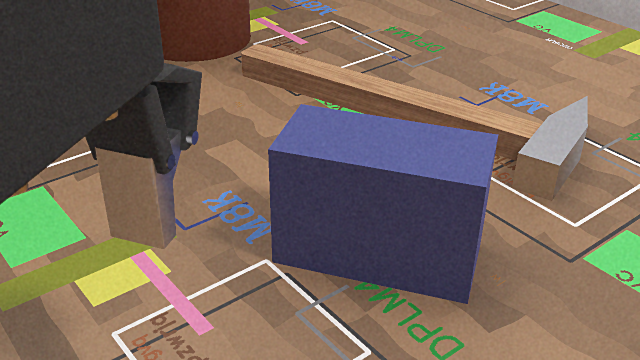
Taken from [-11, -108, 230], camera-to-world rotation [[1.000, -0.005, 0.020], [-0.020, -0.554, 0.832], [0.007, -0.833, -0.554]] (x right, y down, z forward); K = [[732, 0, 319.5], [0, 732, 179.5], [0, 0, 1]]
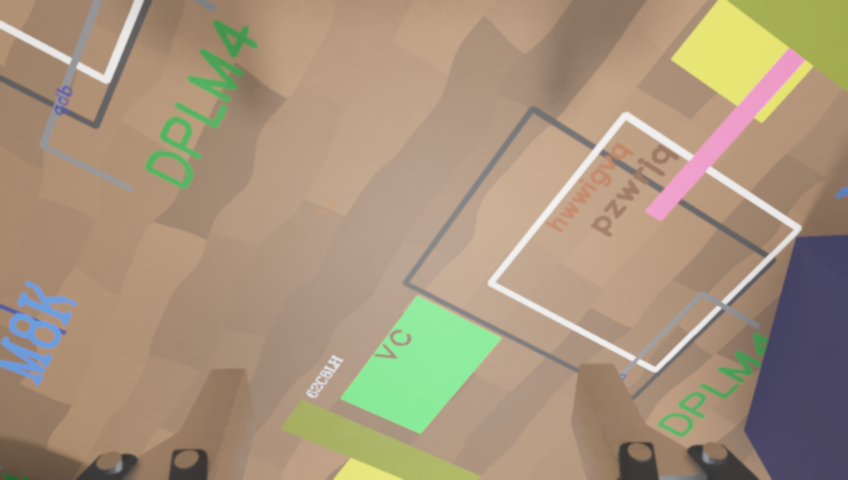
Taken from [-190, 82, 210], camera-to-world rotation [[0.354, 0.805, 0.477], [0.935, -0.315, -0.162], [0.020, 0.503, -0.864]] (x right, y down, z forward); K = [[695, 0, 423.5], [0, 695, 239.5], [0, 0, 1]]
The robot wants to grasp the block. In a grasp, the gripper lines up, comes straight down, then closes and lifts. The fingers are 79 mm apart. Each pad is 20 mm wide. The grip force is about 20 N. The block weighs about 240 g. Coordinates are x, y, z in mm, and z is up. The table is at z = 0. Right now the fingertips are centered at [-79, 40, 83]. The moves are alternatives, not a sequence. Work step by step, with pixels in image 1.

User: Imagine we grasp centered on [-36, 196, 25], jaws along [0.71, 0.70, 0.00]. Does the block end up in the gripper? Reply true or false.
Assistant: Open fingertips: [193, 218] and [312, 156]
Their height above the table: 25 mm
Way in: clear.
The fingers overlap it by 39 mm from their tips.
They meet a corner or a slope.
That's too steep for friction to hold.
Answer: false

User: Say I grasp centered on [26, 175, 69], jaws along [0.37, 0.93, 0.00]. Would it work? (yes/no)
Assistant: Open fingertips: [362, 174] and [411, 92]
Their height above the table: 69 mm
Way in: clear.
Between the pads: nothing. They close 4 mm short of it.
Answer: no

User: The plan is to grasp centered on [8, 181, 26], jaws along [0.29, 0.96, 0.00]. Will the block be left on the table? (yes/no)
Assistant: Open fingertips: [322, 249] and [362, 158]
Their height above the table: 26 mm
Way in: clear.
The fingers overlap it by 38 mm from their tips.
Width at the pads: 45 mm
Once gripped, the pads press on it head-on.
Weight: about 240 g
Center of mass: [381, 200], 18 mm horizontally from the middle of where it's gripped
The pads can hold that.
Answer: no

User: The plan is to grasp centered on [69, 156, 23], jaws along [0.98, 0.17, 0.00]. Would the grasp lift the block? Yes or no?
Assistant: Open fingertips: [396, 245] and [559, 226]
Their height above the table: 23 mm
Way in: a finger hits the block at [405, 173].
Answer: No

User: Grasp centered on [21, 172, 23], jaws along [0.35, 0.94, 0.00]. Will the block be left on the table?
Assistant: Open fingertips: [347, 266] and [393, 173]
Their height above the table: 23 mm
Way in: clear.
The fingers overlap it by 41 mm from their tips.
Width at the pads: 46 mm
Once gripped, the pads press on it about 10° from head-on.
Weight: about 240 g
Center of mass: [381, 200], 4 mm horizontally from the middle of where it's gripped
The pads can hold that.
Answer: No
